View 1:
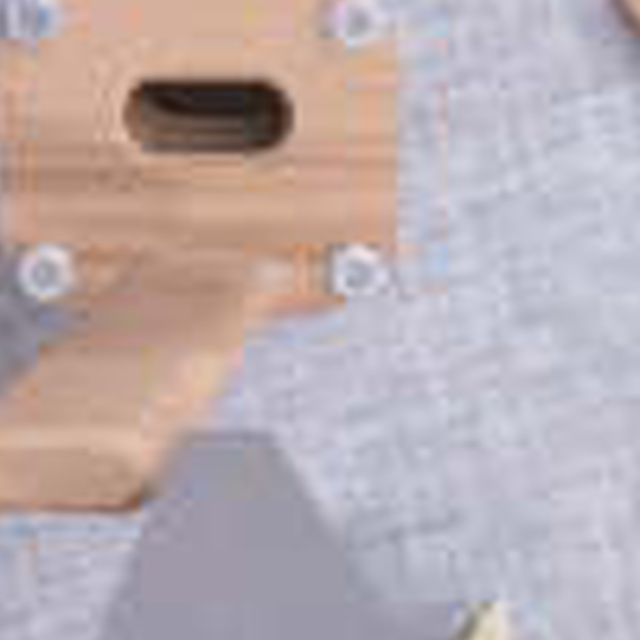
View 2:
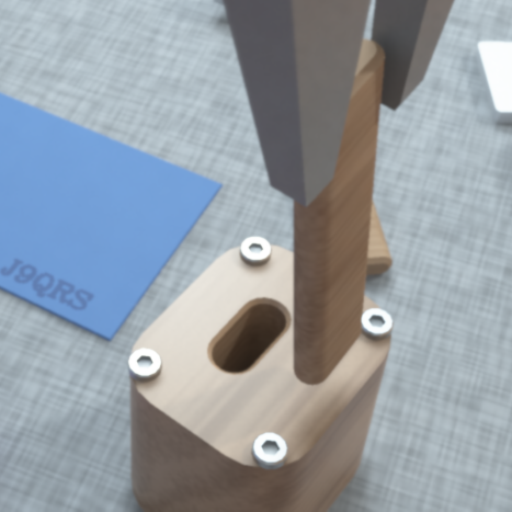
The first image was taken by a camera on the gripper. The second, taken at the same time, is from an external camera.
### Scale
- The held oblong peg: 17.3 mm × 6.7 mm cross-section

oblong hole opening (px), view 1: (205, 117)
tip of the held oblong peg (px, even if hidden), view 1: (210, 275)
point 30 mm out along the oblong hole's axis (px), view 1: (192, 158)
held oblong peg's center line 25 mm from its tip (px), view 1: (170, 323)
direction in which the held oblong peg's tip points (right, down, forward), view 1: [0.05, -0.26, 0.96]
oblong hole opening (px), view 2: (249, 334)
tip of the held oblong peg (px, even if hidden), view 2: (327, 351)
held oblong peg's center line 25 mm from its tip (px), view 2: (330, 278)
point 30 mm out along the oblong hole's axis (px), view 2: (260, 238)
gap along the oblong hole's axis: 8.9 mm
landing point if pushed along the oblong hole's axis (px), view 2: (322, 378)
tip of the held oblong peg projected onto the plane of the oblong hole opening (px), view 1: (213, 259)
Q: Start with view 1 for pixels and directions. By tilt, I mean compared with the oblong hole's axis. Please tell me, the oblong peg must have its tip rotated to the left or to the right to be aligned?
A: To the left.
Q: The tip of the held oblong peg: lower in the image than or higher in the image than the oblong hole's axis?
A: lower
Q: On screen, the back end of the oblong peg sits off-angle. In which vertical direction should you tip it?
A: Down
